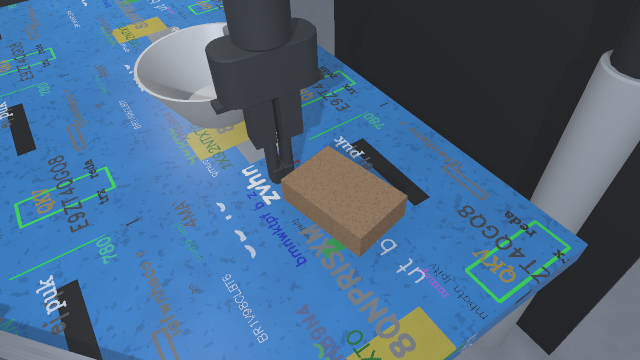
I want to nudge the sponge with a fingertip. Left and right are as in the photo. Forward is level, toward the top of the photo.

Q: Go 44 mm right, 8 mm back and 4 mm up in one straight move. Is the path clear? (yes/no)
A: no
